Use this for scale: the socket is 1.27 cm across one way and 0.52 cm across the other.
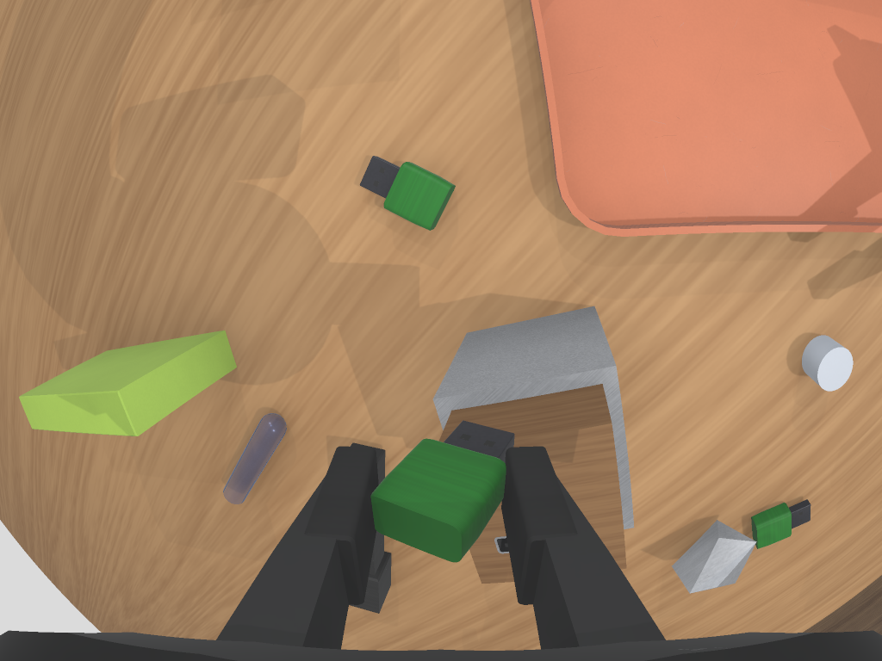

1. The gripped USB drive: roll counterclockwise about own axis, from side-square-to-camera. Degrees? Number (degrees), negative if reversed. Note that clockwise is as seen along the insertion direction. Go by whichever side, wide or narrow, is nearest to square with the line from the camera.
28
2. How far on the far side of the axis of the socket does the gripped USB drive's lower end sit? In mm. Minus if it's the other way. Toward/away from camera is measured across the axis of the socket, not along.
-34.9
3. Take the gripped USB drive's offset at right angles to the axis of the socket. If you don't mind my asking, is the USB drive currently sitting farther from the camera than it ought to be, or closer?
closer
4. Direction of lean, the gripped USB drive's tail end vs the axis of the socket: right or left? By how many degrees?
left, 16°
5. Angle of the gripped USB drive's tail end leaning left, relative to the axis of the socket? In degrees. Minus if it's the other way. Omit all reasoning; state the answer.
16
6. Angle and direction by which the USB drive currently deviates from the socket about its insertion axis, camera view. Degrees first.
16° clockwise
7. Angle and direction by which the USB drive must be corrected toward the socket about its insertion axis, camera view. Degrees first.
16° counterclockwise
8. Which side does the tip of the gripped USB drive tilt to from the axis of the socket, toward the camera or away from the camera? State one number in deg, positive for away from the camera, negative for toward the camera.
-4
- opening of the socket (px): (522, 543)
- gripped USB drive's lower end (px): (488, 434)
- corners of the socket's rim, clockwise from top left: (496, 538), (544, 533), (547, 547), (500, 552)
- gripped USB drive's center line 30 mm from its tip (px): (415, 526)
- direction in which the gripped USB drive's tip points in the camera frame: [0.47, -0.34, 0.81]
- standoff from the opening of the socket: 4.0 mm
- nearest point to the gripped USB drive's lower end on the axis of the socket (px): (520, 554)
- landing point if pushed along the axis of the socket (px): (490, 425)
